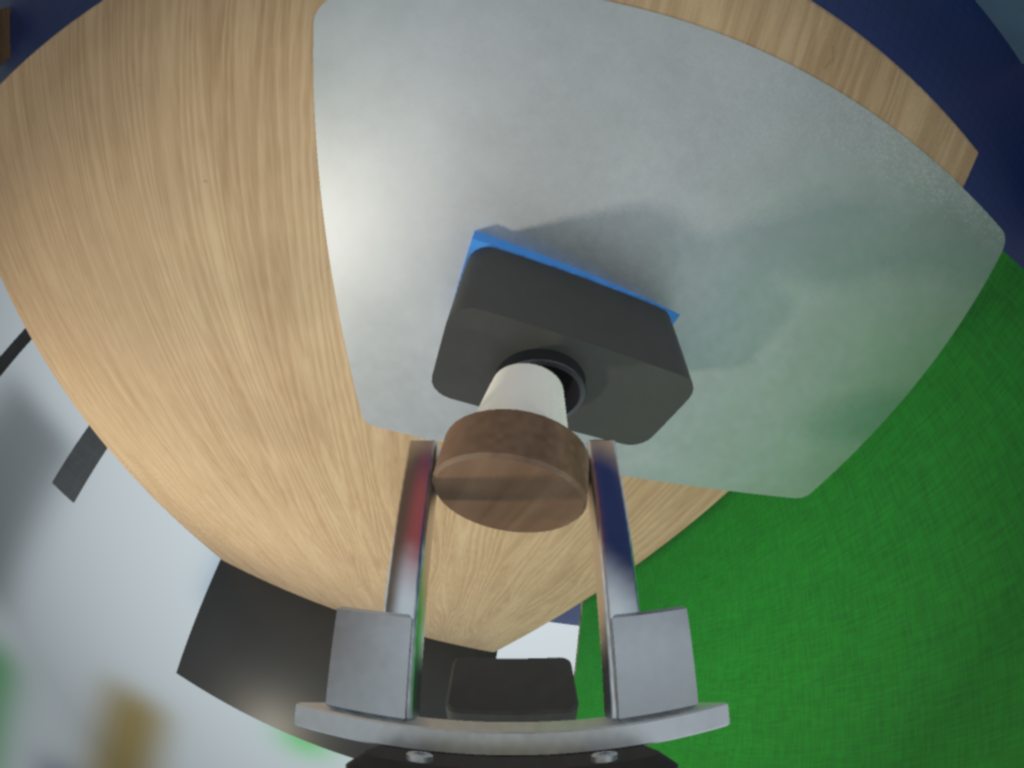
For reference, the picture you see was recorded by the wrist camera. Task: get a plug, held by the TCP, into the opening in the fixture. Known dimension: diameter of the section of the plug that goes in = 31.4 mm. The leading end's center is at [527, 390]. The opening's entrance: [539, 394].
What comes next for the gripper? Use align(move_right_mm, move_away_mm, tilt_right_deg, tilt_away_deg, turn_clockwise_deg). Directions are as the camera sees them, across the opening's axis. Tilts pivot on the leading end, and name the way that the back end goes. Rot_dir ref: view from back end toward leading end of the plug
align(4.6, 14.4, 4, 1, 0)
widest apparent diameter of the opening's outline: 81 px
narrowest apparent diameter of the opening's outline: 55 px
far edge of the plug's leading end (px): [526, 413]
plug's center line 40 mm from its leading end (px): [509, 490]
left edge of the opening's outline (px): [499, 392]
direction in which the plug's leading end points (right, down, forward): [0.15, -0.70, 0.70]
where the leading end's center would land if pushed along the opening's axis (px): [528, 367]
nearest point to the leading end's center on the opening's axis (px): [538, 417]
